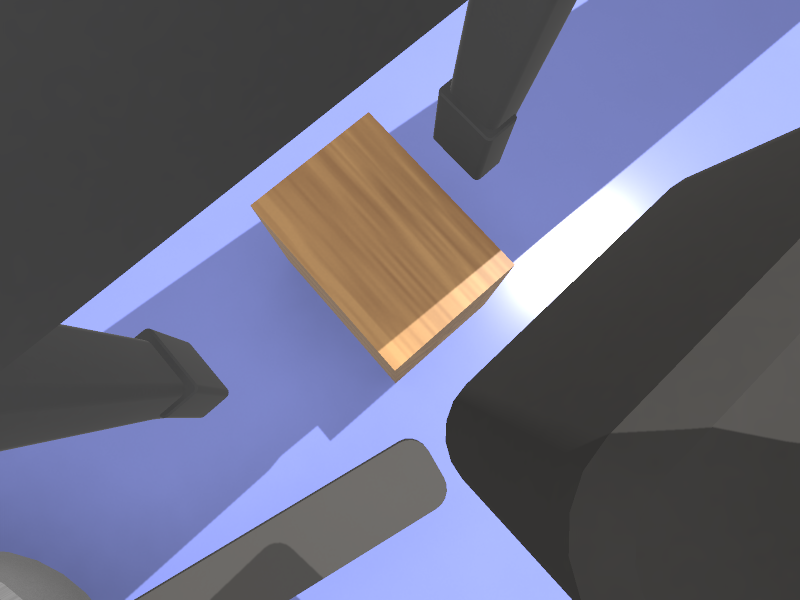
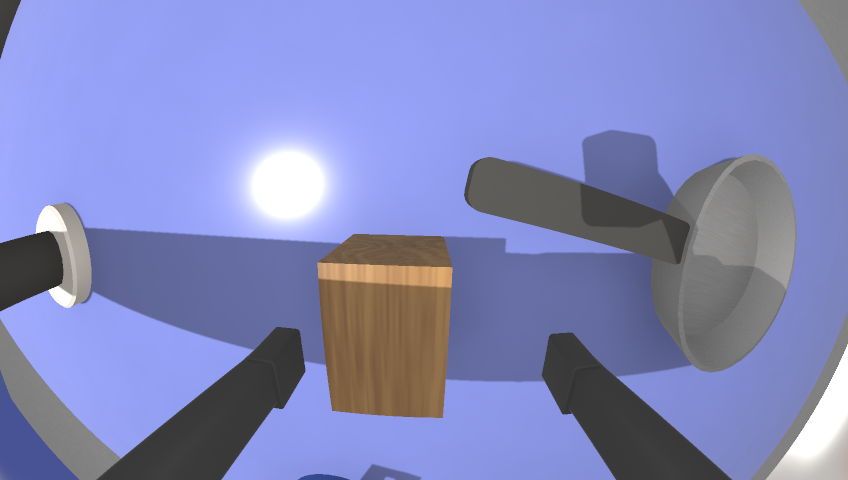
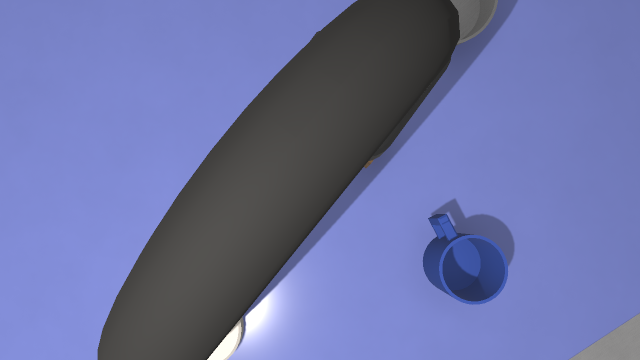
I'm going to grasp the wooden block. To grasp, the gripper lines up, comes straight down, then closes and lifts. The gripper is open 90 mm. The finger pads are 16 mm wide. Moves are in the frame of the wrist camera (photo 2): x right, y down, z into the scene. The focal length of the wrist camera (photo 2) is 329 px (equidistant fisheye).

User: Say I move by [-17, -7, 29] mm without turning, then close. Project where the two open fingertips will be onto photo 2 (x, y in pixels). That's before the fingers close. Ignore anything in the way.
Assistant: [290, 314] and [487, 321]

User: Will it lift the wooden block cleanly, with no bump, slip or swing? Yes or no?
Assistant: Yes
